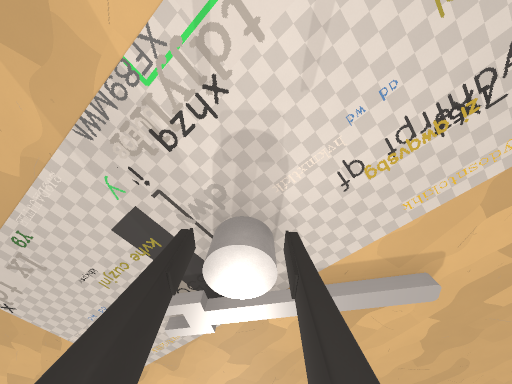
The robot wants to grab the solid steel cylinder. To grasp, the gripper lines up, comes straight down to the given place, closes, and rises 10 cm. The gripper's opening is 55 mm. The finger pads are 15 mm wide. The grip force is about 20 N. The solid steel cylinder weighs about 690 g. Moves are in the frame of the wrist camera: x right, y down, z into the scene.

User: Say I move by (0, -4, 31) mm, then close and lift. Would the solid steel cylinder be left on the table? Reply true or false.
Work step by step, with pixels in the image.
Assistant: Open fingertips: (207, 222) and (278, 224)
Their height above the table: 16 mm
Way in: clear.
The fingers overlap it by 21 mm from their tips.
They meet a corner or a slope.
That's too steep for friction to hold.
Answer: true
